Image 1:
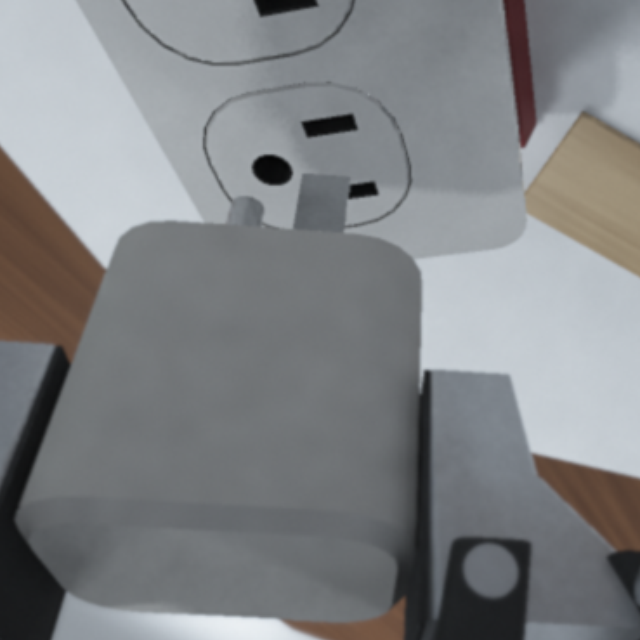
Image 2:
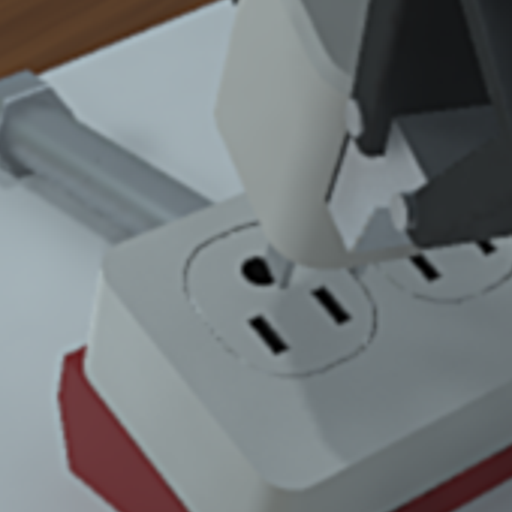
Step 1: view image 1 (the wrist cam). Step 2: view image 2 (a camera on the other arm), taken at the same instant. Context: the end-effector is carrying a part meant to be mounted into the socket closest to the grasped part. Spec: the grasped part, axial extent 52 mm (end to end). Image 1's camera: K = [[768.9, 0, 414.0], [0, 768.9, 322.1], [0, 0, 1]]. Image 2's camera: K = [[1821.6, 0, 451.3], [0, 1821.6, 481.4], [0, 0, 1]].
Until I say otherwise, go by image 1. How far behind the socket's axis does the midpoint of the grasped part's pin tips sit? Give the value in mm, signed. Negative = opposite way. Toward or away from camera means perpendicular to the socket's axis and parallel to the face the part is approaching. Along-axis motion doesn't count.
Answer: -1.4
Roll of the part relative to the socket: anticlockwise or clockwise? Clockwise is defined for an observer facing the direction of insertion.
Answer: Clockwise
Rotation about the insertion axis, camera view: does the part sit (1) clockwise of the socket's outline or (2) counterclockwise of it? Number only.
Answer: 1
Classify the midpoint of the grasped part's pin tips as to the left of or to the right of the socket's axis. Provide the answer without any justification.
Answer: Left
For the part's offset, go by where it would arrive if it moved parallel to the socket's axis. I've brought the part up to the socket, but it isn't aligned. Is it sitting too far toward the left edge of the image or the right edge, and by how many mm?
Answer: The left edge, 1.6 mm
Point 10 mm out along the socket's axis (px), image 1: [301, 210]
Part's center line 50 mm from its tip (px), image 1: [227, 557]
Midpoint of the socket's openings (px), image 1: [309, 164]
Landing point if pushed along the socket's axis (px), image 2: [288, 289]
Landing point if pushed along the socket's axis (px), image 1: [300, 155]
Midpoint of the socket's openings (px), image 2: [281, 297]
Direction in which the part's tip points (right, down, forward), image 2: [-0.26, 0.54, 0.80]
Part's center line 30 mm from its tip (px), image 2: [344, 106]
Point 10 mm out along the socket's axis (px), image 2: [293, 257]
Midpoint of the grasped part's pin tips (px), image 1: [290, 209]
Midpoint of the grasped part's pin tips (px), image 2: [302, 242]
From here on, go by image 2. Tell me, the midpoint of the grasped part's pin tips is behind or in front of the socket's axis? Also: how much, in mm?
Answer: Behind, 2.0 mm
